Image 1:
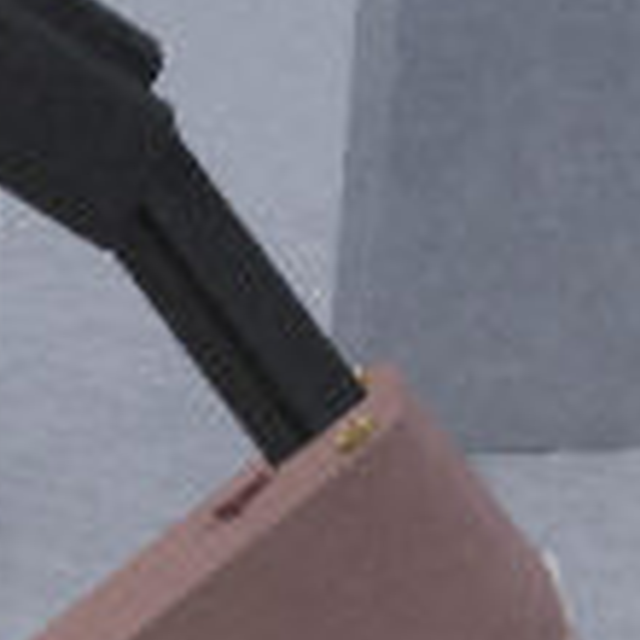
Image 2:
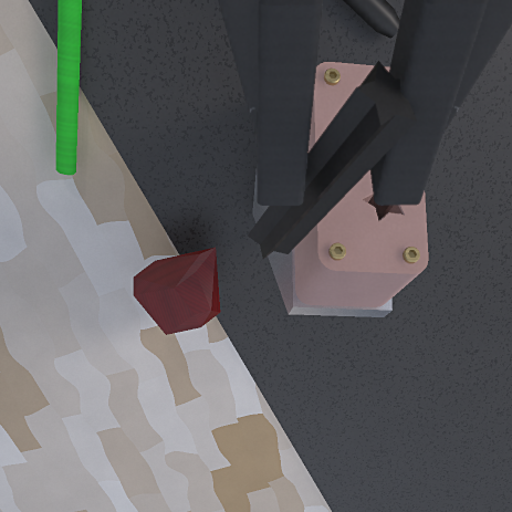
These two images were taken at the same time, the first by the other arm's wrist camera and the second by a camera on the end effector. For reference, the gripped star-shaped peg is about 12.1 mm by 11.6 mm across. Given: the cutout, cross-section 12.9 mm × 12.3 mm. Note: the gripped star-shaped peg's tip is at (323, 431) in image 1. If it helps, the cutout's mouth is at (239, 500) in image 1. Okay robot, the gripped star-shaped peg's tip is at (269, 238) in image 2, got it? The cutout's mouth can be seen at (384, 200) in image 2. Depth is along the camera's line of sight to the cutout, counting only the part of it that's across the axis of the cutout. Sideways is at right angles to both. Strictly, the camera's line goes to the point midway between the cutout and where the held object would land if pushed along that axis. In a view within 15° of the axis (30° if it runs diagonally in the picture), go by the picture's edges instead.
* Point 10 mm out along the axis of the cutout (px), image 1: (184, 432)
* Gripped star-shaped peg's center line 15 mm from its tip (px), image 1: (233, 309)
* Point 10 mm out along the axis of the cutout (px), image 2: (397, 182)
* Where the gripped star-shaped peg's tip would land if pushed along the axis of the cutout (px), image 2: (265, 250)
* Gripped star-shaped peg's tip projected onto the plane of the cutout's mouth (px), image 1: (369, 490)

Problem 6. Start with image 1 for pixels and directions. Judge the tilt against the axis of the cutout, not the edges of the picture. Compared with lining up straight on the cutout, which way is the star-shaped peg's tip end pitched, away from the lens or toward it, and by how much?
Toward the lens, 10.2°

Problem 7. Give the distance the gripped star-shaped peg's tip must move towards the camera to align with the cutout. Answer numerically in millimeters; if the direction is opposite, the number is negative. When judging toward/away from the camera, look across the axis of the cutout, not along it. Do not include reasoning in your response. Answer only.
-38

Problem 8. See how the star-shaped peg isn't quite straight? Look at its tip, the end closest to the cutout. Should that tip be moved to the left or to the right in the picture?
Right

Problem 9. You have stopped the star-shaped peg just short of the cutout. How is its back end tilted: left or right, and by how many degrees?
Right, 1.8°

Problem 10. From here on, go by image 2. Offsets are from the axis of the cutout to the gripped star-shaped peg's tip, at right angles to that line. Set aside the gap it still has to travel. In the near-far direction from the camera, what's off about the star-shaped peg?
It's too near the camera.

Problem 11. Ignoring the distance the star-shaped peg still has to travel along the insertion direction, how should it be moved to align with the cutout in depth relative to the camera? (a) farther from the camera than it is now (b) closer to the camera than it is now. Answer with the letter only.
a
